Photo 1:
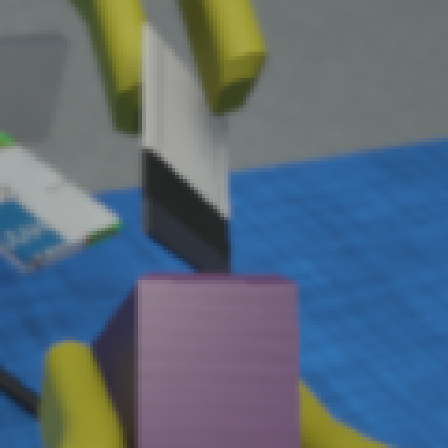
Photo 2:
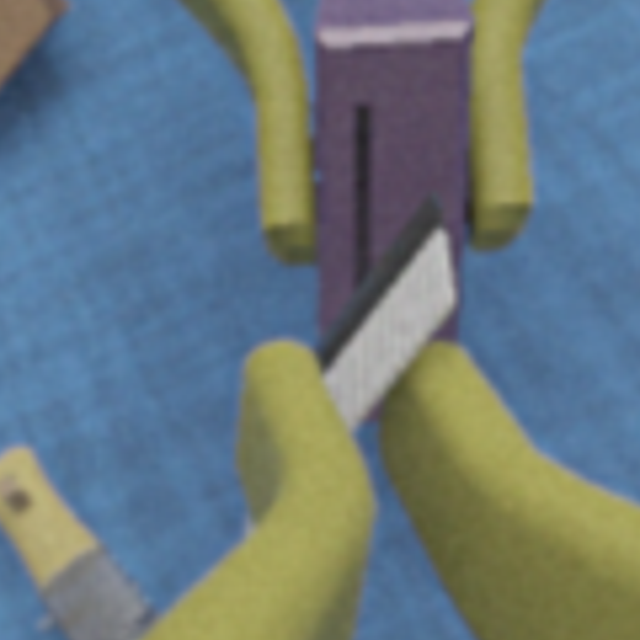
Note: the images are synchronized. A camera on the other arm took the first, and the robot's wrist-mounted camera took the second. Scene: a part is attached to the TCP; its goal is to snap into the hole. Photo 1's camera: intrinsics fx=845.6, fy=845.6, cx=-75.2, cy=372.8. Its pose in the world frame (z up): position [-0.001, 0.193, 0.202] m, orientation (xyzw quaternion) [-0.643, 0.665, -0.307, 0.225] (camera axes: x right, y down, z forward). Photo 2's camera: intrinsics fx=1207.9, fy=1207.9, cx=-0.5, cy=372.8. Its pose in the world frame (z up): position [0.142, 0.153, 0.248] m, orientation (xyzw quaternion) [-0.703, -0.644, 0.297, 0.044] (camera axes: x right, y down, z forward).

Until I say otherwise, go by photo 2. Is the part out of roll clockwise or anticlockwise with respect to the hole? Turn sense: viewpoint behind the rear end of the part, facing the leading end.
clockwise
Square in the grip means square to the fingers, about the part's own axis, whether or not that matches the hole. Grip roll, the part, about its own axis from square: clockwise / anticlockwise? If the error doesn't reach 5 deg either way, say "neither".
clockwise
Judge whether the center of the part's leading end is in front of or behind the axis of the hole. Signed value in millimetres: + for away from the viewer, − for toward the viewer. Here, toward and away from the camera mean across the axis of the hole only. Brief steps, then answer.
Photo 2: leading end at (345, 311), hole at (362, 249)
Photo 1: leading end at (191, 265), hole at (185, 321)
Let g be the gap along the axis, d the offset away from photo 2's camera, and s the offset to the right in photo 2
s ≈ -1.5 mm
In photo 2 it looks 6.2 mm out along the axis: 0.37 g + 0.93 d + 0.01 s = 6.2
In photo 1 it looks 7.0 mm out along the axis: 0.98 g - 0.21 d + 0.05 s = 7.0
Solving: g = 8.0 mm, d = 3.5 mm
Answer: 3.5
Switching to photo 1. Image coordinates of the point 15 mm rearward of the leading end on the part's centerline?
(190, 151)
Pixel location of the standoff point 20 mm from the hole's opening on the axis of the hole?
(184, 162)
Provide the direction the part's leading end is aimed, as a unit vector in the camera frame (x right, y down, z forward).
[-0.04, 0.99, -0.15]
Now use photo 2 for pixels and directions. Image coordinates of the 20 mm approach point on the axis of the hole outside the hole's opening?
(361, 333)
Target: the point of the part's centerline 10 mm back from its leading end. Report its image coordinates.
(343, 357)
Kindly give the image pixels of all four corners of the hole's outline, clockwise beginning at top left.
(356, 107), (371, 106), (368, 376), (354, 376)
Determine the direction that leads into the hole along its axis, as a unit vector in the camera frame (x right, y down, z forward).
[0.26, -0.46, 0.85]
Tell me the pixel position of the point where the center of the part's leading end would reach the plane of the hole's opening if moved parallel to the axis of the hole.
(346, 280)
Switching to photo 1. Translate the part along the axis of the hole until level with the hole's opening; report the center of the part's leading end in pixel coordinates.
(191, 328)
